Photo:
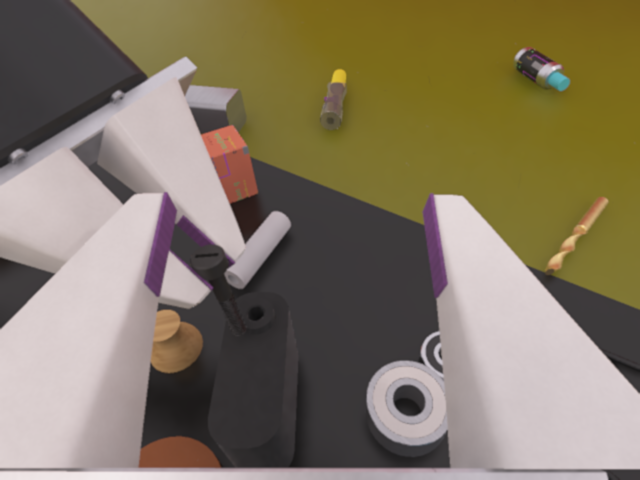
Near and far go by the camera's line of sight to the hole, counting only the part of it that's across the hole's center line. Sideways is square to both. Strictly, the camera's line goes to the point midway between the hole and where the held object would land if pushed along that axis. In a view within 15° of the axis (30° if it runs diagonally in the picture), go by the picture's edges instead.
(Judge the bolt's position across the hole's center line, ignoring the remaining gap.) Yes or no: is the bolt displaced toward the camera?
Yes
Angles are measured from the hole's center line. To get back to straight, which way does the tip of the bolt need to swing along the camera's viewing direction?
Away from the camera
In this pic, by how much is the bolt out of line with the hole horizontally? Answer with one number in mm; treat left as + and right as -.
+8 mm
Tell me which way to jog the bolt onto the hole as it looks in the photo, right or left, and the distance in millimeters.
Right, 8 millimeters
